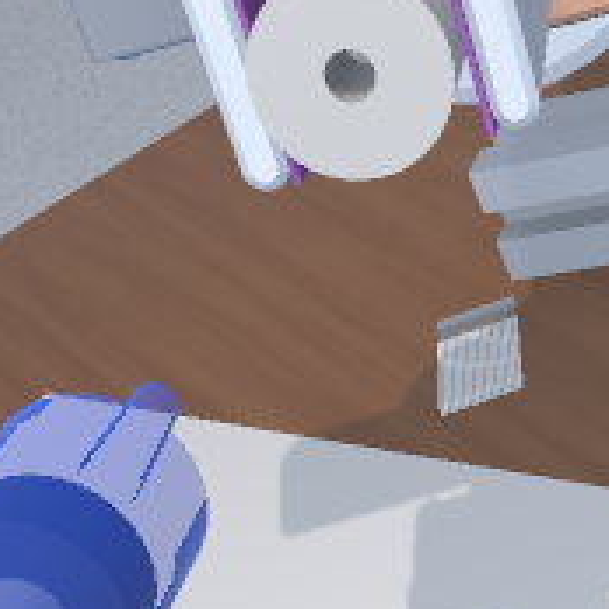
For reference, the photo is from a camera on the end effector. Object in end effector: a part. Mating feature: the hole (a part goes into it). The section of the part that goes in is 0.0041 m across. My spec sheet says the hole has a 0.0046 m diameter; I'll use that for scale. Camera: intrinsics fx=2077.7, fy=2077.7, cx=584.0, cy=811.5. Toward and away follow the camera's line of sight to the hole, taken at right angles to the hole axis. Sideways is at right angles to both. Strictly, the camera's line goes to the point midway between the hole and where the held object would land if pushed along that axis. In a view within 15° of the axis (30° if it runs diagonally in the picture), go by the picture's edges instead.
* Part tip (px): x=157, y=404
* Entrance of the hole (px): x=350, y=76
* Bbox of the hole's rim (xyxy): [324, 49, 376, 102]
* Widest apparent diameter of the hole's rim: 55 px
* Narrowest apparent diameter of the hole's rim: 50 px
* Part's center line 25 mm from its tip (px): x=53, y=568
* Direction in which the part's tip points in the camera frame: [0.07, -0.55, 0.83]
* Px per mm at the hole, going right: 11.8
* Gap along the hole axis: 52.1 mm
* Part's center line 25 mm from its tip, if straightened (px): x=72, y=578
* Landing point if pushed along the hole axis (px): x=273, y=165
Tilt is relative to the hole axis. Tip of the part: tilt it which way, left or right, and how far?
3° to the left
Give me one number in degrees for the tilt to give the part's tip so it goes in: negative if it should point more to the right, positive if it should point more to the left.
+3°
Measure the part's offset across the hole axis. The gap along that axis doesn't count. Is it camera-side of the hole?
No.
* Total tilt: 3°
